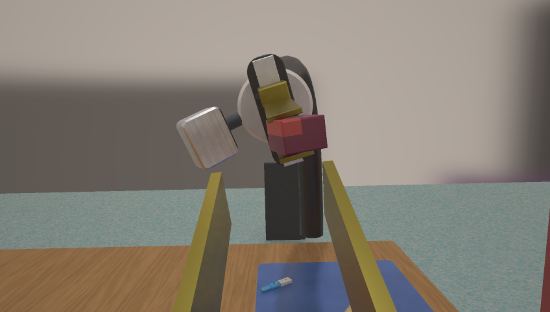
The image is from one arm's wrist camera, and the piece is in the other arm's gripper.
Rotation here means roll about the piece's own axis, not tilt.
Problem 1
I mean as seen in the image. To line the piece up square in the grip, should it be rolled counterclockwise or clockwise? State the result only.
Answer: counterclockwise
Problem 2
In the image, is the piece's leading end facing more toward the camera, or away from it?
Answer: toward
